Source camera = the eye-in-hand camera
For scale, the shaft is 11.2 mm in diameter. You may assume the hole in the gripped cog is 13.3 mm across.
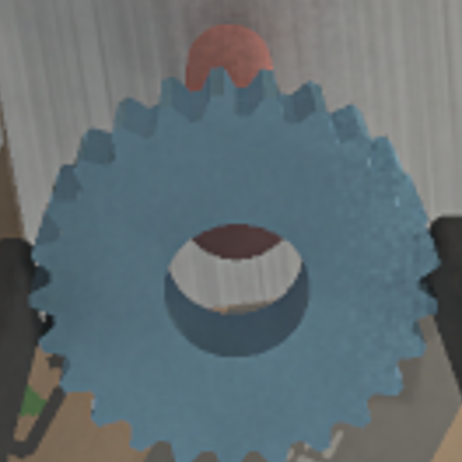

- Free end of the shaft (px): (237, 206)
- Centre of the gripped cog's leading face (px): (235, 251)
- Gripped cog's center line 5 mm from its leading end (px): (236, 272)
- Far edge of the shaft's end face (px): (240, 259)
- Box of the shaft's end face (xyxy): [178, 151, 295, 260]
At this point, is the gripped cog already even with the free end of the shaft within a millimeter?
Yes
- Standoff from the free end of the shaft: 0.2 mm
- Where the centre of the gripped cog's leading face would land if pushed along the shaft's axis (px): (235, 250)
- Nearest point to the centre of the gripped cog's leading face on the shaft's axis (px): (237, 207)
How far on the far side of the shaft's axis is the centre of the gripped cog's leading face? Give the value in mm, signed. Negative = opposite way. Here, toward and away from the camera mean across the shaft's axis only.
4.6
